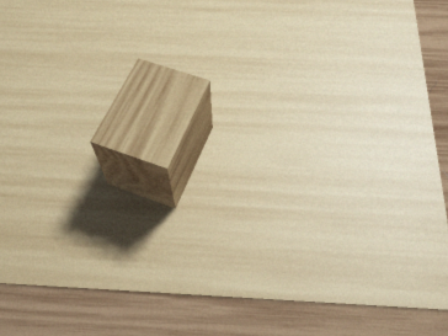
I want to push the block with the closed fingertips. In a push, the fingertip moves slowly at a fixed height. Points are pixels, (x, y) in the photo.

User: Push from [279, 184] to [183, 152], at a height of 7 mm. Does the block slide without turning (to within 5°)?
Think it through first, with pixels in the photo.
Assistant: In the photo, it goes mostly left.
The center of mass is at [157, 134]. Projected to the push's height, it's at [159, 144].
The push's line passes through the center of mass.
Pushing left, through the center of mass, slides it with almost no turn.
Answer: Yes.
